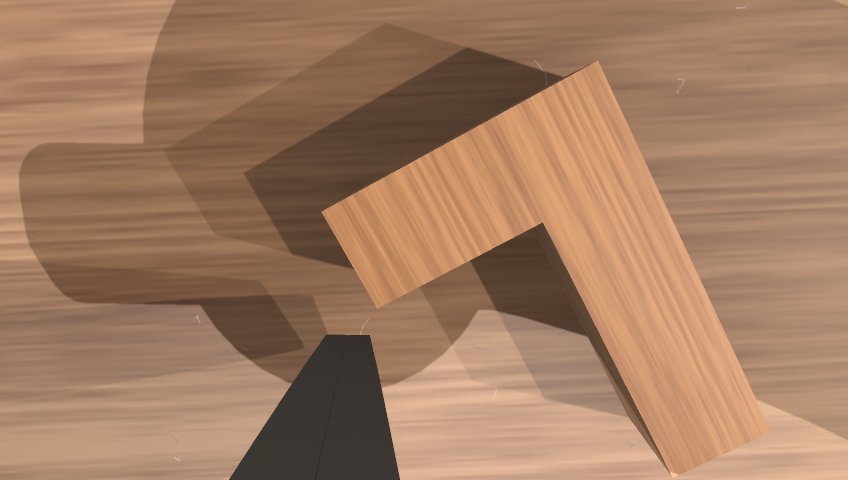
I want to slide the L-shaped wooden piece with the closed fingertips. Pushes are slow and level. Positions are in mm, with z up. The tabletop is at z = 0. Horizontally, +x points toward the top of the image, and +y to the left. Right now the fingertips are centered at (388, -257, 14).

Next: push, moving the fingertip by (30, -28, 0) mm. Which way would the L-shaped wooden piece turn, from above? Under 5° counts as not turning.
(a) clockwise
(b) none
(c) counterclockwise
a

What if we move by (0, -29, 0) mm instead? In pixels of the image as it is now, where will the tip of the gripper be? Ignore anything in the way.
(478, 357)
